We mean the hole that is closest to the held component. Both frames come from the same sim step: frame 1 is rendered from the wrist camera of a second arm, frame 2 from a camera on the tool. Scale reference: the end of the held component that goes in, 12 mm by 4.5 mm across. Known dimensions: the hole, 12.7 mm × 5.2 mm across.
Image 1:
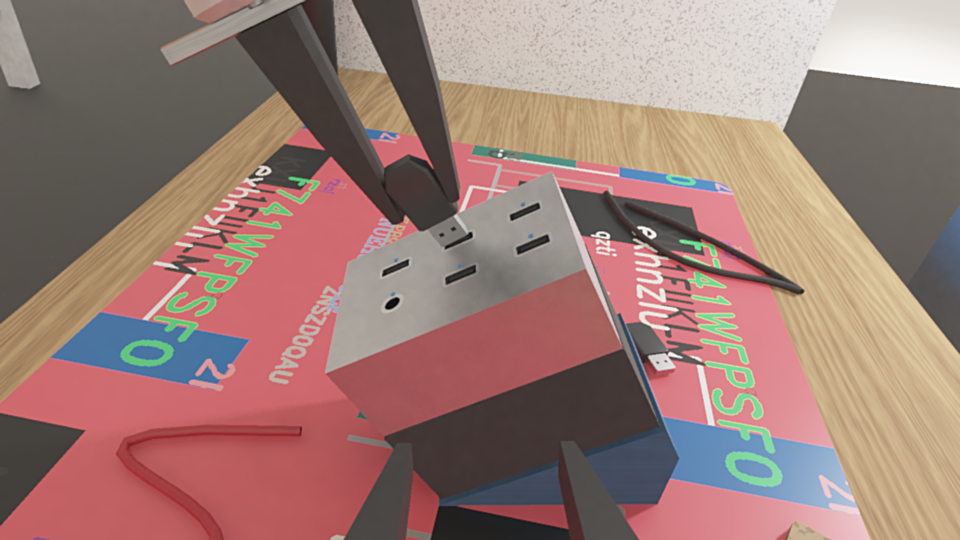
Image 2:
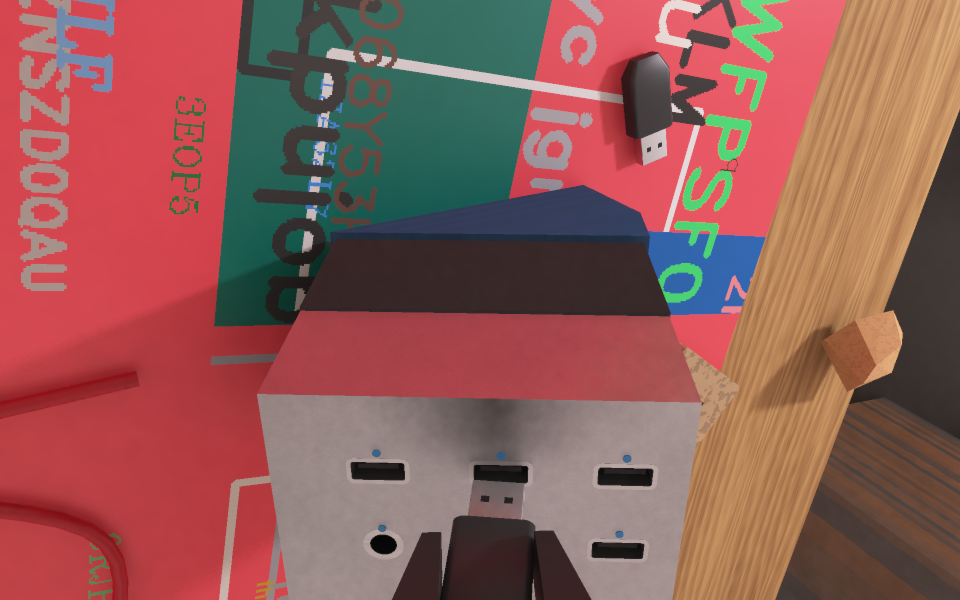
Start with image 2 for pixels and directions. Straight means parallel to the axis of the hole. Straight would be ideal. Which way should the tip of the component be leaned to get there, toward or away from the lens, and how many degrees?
Away from the lens, 7°
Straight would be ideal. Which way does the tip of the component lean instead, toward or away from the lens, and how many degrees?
Toward the lens, 7°
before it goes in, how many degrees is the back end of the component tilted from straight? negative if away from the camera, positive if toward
-7°
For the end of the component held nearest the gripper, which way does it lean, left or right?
left
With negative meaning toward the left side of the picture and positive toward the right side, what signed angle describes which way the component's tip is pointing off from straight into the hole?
+4°
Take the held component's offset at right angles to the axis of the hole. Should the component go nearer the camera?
Yes
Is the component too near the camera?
No
